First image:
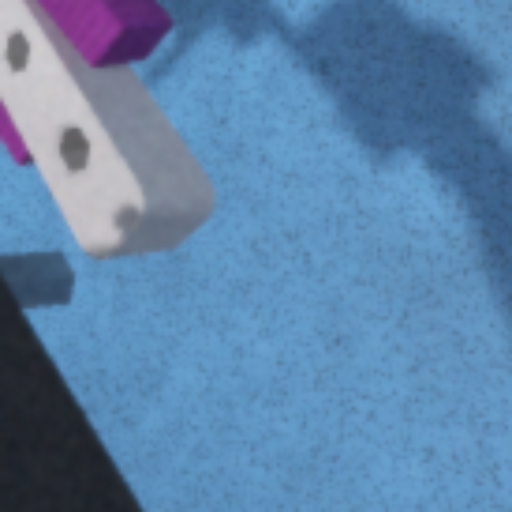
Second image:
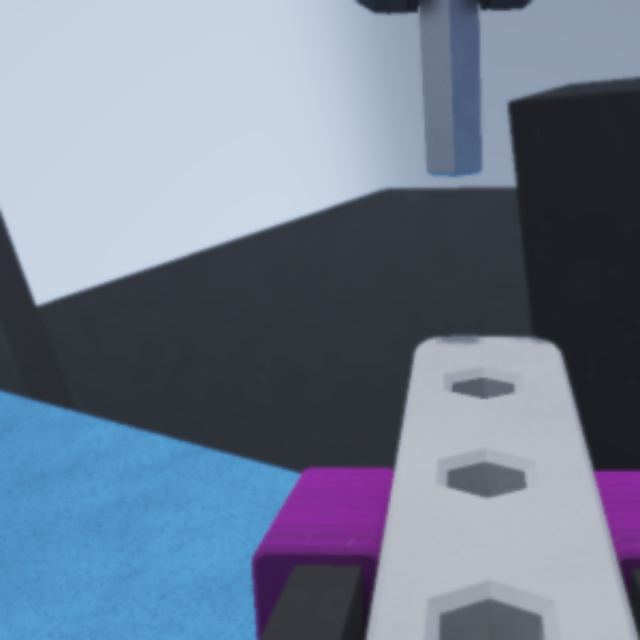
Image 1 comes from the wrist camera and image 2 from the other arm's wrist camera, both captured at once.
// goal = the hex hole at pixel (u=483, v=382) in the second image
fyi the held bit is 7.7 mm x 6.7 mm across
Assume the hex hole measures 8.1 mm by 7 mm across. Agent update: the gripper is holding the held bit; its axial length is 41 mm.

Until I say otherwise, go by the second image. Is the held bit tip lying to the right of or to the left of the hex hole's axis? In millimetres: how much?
left, 3.7 mm
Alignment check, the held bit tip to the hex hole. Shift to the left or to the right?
right
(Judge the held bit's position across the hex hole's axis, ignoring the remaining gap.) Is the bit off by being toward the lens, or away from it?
Away from the lens, 23.1 mm.
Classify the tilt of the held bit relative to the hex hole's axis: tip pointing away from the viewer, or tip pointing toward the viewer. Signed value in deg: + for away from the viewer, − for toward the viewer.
1
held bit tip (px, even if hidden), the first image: (58, 277)
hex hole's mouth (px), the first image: (70, 149)
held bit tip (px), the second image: (454, 172)
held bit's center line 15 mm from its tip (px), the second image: (449, 33)
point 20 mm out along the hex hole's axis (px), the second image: (487, 190)
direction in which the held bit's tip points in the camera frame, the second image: [0.03, 0.87, 0.50]
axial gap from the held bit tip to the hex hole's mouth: 18.6 mm
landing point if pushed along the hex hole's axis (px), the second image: (453, 320)
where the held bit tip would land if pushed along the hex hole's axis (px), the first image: (157, 262)
